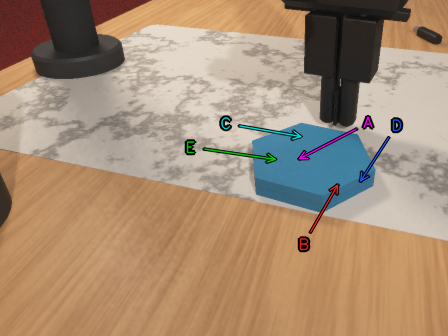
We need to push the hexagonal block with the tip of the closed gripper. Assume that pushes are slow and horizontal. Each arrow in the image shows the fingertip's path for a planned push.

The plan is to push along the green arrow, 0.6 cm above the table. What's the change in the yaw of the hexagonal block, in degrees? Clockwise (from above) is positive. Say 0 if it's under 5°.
0
